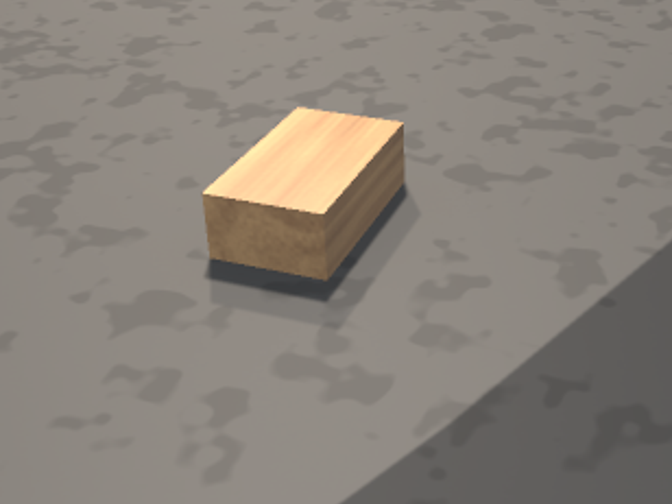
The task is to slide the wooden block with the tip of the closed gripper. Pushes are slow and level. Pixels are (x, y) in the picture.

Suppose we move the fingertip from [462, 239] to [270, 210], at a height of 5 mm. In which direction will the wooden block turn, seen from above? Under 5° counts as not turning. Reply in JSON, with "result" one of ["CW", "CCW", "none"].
{"result": "CW"}

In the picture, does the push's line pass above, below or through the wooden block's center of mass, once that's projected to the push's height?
Below it

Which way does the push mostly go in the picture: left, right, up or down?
left
